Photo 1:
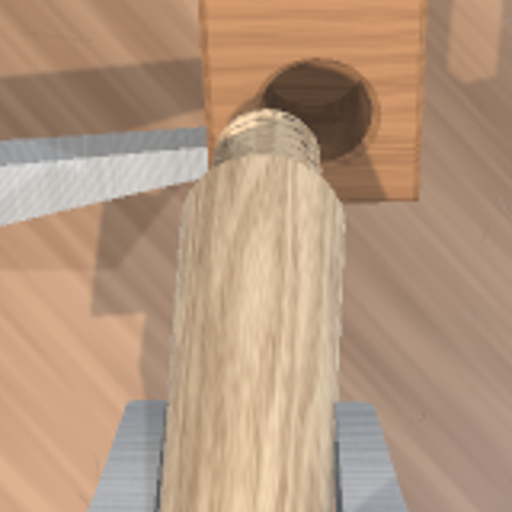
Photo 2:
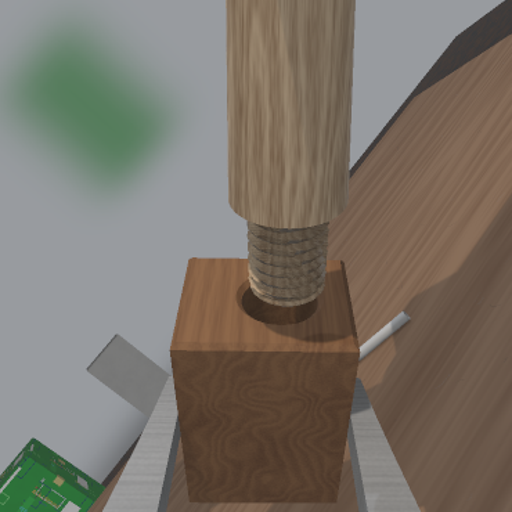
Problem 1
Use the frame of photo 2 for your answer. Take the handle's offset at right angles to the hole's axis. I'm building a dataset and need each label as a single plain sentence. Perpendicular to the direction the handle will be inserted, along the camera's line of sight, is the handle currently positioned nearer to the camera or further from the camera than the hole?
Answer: It is positioned nearer to the camera.
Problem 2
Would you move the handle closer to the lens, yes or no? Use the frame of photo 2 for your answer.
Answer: No
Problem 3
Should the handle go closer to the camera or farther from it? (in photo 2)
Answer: Farther
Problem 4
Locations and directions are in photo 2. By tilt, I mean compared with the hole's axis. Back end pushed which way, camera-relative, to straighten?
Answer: Away from the camera.
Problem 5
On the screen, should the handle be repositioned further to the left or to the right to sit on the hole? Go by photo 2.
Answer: It should be repositioned further to the left.
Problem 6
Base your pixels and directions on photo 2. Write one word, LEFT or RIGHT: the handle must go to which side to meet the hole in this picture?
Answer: LEFT
